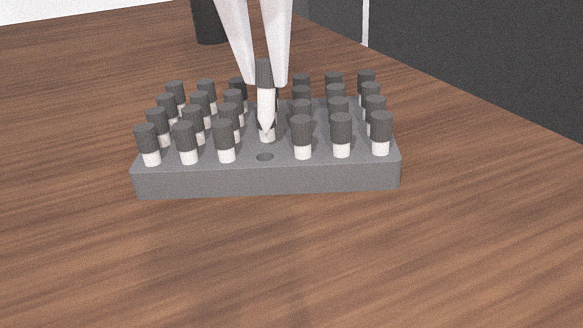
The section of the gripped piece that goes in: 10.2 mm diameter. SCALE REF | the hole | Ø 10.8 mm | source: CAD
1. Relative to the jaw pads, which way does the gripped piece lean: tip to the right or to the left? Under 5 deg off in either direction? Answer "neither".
neither

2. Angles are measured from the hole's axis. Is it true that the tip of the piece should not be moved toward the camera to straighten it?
Yes

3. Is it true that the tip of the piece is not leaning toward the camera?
No

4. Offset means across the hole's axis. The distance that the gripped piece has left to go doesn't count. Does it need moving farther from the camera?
No.

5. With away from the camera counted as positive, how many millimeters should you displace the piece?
-4.7 mm

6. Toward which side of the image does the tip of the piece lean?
Left

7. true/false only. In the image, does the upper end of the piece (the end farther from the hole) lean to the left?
false

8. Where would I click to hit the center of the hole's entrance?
(265, 156)

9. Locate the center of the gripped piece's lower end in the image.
(266, 132)

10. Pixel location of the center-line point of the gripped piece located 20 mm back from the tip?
(266, 100)

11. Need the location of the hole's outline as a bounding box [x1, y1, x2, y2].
[256, 152, 273, 161]

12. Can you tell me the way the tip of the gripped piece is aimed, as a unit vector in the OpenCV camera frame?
[-0.03, 0.90, 0.44]

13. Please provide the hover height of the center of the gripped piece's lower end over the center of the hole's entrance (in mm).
14.3 mm

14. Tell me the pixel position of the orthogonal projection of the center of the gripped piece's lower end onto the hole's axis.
(262, 136)

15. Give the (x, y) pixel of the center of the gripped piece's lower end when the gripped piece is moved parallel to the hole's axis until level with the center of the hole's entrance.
(268, 152)
